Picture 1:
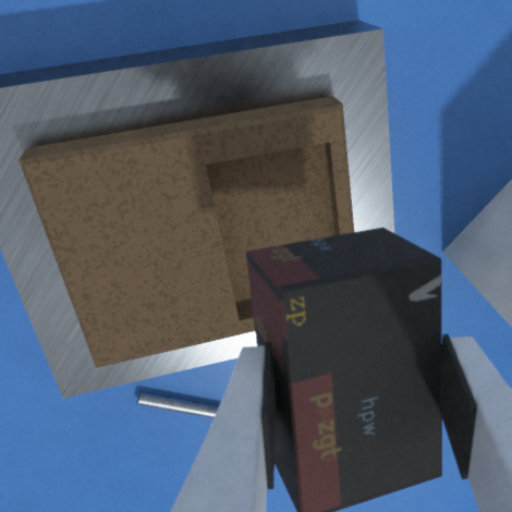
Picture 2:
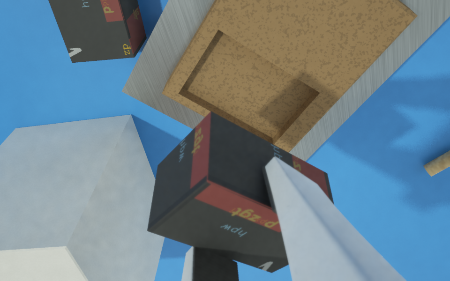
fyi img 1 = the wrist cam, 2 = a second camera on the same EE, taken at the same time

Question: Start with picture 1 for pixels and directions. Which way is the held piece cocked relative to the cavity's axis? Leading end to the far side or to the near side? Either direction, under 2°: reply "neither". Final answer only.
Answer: far side
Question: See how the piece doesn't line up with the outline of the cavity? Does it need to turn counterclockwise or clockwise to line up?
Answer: counterclockwise
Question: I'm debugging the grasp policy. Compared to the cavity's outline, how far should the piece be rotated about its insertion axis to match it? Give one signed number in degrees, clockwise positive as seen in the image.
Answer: -5°
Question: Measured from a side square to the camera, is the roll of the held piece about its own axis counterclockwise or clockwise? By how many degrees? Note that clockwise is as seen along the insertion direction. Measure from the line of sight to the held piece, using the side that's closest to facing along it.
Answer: clockwise, 32°
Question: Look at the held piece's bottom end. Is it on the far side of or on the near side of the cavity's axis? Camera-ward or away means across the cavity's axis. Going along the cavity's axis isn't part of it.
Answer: far side
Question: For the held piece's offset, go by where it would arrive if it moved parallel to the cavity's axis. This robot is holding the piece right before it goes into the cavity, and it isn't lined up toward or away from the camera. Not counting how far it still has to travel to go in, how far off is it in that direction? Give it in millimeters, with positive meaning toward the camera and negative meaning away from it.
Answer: -1.1 mm
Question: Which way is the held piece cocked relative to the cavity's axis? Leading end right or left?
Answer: left
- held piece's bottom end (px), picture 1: (323, 340)
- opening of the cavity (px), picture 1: (282, 236)
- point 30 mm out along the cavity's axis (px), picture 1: (302, 285)
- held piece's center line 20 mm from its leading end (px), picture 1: (360, 382)
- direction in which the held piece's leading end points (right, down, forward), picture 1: [-0.35, -0.27, 0.90]
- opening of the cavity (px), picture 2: (248, 93)
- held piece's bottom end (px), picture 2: (243, 168)
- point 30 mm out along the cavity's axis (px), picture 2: (247, 131)
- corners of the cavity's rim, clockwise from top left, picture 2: (218, 29), (320, 92), (272, 145), (178, 93)
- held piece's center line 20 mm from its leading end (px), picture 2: (245, 220)
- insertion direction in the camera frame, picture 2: [0.06, -0.59, 0.81]
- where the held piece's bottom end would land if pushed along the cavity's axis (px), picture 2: (246, 91)
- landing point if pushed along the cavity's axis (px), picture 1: (282, 239)
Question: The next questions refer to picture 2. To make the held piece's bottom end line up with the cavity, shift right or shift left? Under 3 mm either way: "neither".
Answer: neither
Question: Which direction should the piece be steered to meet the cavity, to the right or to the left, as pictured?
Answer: It should be steered to the right.
